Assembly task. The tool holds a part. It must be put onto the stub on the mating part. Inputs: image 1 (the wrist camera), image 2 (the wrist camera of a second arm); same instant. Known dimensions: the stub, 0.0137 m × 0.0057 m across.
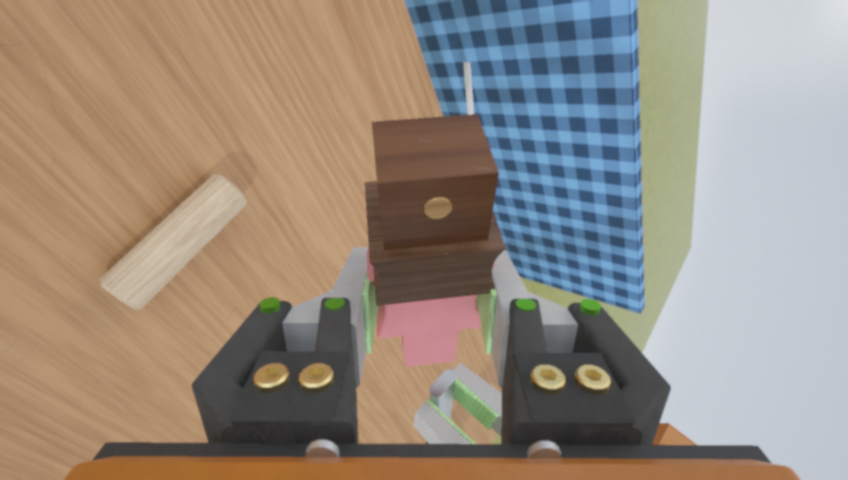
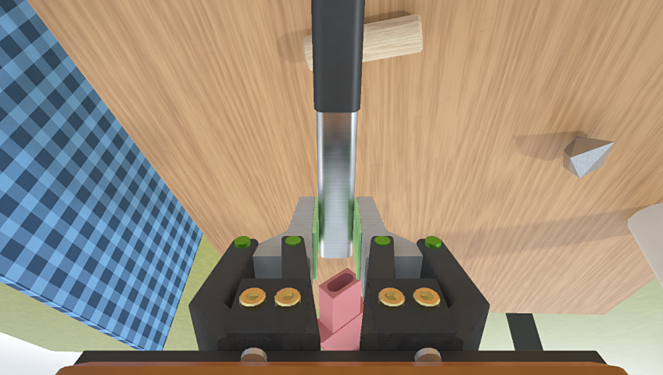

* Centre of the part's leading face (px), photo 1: (428, 351)
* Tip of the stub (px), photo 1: (442, 383)
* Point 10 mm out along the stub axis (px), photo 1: (443, 372)
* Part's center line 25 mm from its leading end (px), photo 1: (428, 315)
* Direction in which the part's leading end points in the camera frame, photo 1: [0.00, 0.66, 0.75]
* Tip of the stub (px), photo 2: (335, 253)
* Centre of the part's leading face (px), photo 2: (340, 282)
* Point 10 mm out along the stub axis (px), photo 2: (335, 270)
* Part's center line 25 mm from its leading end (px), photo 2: (339, 317)
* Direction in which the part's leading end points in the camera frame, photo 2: [0.00, -0.86, -0.51]
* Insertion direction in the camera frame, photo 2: [0.00, -0.86, -0.51]
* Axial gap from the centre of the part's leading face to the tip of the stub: 23.2 mm
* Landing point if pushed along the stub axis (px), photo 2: (341, 243)
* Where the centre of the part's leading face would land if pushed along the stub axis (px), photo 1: (427, 377)
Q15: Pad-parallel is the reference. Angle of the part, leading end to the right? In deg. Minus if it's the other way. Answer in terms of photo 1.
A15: 0
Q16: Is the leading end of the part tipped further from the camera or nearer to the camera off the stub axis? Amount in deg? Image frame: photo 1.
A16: 0 degrees
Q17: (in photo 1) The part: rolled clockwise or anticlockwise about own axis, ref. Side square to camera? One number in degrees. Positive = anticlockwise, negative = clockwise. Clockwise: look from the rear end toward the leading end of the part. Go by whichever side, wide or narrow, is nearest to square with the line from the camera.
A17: +9
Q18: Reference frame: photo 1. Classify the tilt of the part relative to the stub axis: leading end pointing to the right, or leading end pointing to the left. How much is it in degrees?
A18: 0 degrees
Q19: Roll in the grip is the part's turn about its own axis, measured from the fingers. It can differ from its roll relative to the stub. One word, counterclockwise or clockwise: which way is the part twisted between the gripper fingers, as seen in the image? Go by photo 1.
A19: counterclockwise
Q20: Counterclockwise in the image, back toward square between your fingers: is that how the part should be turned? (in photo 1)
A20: No
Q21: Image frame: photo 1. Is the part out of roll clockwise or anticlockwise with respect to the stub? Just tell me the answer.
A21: Clockwise
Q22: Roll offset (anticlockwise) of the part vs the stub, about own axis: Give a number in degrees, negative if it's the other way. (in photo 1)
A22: -41
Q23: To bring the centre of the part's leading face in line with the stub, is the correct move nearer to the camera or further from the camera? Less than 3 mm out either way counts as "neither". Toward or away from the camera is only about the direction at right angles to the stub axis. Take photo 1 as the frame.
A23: neither
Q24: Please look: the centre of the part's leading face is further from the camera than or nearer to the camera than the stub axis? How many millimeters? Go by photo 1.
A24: 1.9 mm further
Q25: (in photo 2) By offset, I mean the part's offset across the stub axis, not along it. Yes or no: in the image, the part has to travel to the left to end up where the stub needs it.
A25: Yes
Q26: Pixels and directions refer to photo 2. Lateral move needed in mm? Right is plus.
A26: -2.2 mm
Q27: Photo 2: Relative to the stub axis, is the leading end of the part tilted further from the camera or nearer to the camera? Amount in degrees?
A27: 0 degrees
